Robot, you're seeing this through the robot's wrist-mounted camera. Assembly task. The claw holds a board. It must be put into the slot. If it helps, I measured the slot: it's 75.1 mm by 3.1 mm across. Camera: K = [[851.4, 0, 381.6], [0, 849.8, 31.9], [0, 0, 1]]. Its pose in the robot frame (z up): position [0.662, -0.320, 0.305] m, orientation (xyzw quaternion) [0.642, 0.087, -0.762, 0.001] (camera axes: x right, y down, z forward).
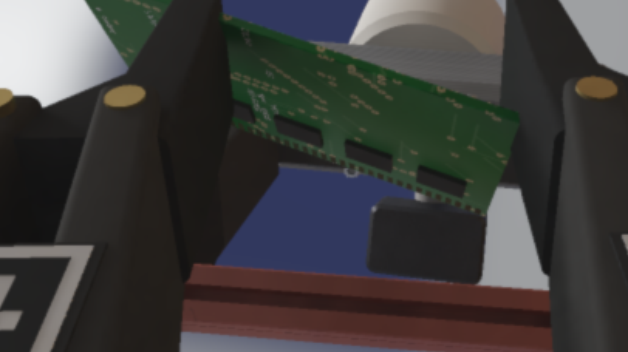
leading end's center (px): (311, 150)
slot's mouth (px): (358, 304)
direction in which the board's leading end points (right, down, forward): [0.00, 0.45, 0.89]

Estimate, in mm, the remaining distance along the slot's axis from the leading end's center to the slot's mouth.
Unclear from nearly end-on: roughly 0 to 11 mm. A side view would settle it.
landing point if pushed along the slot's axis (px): (315, 160)

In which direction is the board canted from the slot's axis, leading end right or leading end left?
left

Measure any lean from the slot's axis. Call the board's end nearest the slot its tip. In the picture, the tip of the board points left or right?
left

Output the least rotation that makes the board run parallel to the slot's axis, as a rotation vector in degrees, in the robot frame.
[2, -3, -2]

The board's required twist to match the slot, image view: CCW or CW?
CCW

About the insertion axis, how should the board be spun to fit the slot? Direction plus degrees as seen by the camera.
CCW 15.6°

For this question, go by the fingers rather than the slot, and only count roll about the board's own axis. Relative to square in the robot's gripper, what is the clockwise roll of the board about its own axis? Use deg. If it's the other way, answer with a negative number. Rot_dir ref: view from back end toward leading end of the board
21.5

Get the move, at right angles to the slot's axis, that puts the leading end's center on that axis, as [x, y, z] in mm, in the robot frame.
[14.2, -22.8, -14.5]

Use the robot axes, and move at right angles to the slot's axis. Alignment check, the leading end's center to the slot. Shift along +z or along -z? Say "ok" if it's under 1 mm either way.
-z

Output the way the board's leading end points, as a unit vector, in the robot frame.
[-0.82, -0.56, 0.08]

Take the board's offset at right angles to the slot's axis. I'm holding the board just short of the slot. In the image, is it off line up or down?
up

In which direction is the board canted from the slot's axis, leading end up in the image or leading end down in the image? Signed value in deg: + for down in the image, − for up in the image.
1.0

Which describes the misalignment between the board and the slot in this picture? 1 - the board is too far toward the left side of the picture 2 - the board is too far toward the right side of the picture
1
